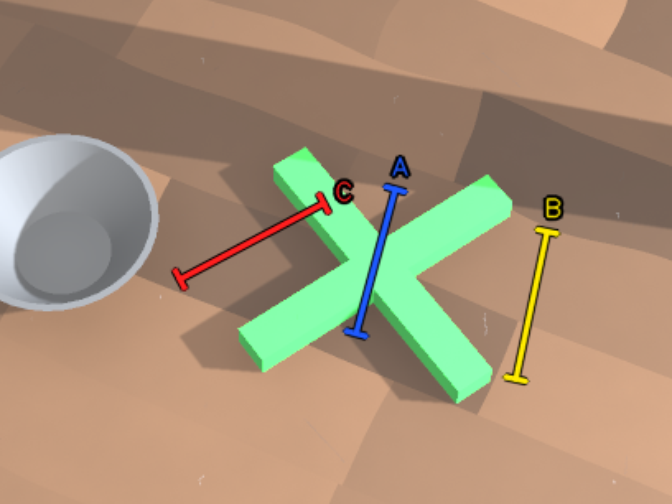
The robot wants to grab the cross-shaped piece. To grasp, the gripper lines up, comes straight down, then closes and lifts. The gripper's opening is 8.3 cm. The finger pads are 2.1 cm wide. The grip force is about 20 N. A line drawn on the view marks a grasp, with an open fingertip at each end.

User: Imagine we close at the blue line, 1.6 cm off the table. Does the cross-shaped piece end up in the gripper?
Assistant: No
